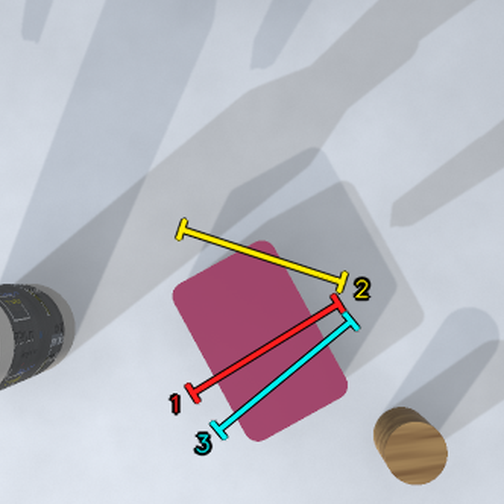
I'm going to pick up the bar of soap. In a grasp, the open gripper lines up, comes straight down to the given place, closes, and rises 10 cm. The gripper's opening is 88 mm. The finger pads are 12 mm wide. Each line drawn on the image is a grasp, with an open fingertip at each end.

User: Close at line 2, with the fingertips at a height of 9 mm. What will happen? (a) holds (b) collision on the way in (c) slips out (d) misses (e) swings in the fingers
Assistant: c
